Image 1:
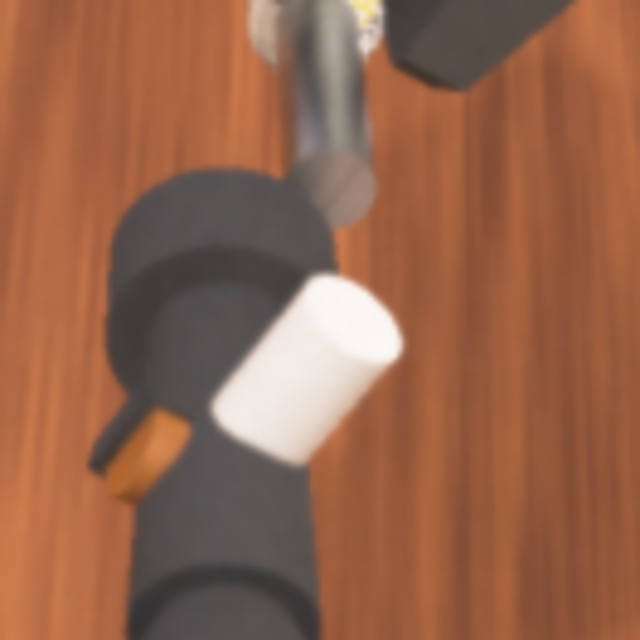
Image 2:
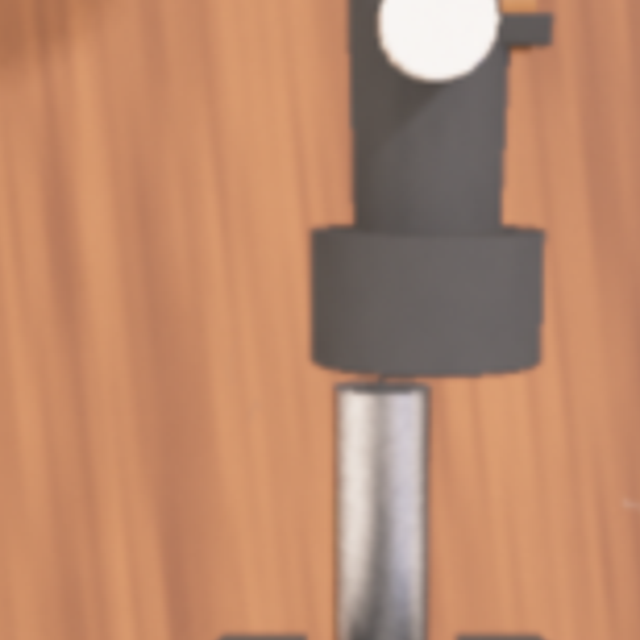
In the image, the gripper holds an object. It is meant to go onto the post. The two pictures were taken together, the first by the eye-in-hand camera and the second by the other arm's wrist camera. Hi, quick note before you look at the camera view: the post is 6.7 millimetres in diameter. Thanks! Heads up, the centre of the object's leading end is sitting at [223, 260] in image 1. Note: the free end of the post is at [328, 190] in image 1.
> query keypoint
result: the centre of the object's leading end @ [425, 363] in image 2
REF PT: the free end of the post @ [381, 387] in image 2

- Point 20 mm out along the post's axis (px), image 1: [342, 369]
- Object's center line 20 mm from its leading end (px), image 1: [223, 444]
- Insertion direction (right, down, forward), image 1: [-0.01, -0.72, 0.70]
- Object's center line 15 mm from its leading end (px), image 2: [428, 146]
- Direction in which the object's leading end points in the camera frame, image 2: [0.00, 0.97, 0.25]
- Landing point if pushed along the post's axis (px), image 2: [425, 367]
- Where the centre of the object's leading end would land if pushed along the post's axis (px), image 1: [223, 258]
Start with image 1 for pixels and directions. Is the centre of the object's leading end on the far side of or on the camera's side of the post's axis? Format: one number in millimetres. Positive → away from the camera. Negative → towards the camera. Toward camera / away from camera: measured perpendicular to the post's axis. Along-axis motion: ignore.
5.3
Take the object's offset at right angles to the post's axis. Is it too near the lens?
No
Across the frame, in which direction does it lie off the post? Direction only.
left
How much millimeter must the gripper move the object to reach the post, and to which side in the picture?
7.7 mm to the right
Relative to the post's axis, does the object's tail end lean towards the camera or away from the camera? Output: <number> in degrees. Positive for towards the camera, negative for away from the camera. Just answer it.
-1
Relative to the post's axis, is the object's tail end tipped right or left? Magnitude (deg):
1° left
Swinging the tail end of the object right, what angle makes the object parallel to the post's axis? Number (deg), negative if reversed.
1
